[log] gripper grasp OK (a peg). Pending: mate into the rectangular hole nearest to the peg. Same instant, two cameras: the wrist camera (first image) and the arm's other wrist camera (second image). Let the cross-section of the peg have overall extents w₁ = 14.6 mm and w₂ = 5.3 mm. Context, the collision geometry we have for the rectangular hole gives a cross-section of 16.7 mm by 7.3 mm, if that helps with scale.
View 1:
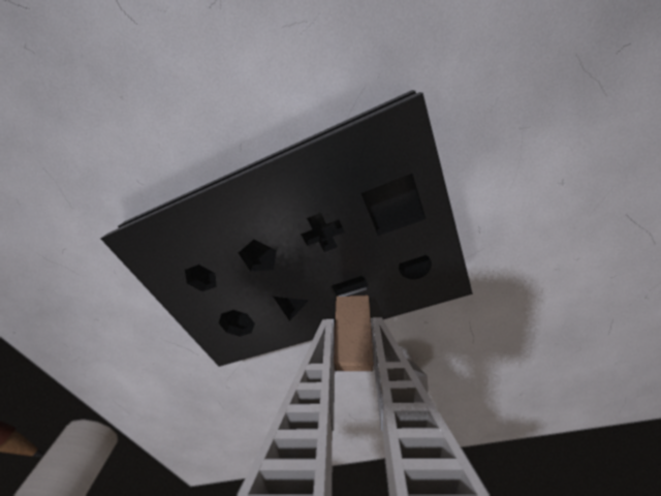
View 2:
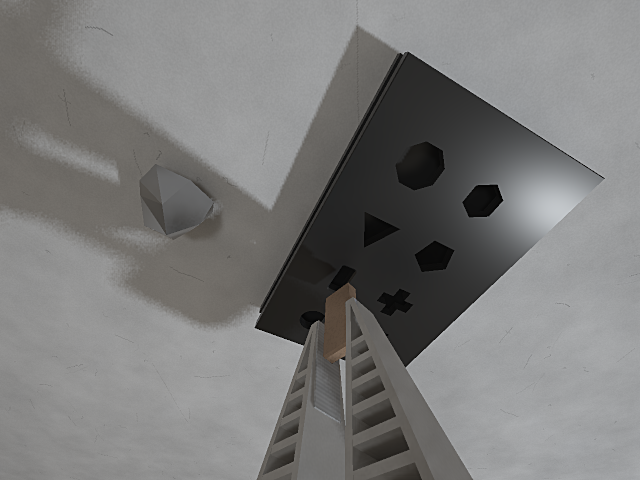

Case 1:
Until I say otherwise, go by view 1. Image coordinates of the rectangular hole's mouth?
(349, 287)

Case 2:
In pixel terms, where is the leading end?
(352, 299)

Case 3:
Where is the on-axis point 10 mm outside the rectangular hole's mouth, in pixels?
(350, 300)

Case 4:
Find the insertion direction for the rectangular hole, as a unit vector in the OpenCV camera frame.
[0.03, -0.51, 0.86]

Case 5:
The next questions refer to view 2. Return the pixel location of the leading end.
(340, 292)

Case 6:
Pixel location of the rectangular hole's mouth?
(341, 280)

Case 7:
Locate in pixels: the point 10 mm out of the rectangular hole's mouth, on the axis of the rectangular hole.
(342, 293)

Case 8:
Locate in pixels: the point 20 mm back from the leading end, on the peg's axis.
(341, 322)

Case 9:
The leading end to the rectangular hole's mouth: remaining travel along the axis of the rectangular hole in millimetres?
8.9 mm

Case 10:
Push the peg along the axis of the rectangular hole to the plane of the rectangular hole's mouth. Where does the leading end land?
(339, 281)

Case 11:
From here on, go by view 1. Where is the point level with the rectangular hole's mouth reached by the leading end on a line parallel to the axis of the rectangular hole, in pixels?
(351, 287)

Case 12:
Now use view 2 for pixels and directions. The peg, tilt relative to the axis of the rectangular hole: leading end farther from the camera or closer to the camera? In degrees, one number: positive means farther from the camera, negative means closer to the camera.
3.4

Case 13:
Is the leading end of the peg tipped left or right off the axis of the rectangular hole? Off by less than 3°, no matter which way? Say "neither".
neither

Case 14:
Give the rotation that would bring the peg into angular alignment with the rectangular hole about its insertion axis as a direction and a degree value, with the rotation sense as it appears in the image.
anticlockwise 19.4 deg

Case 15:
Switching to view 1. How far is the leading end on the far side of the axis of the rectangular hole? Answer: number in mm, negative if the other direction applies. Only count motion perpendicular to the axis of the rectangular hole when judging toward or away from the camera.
0.0
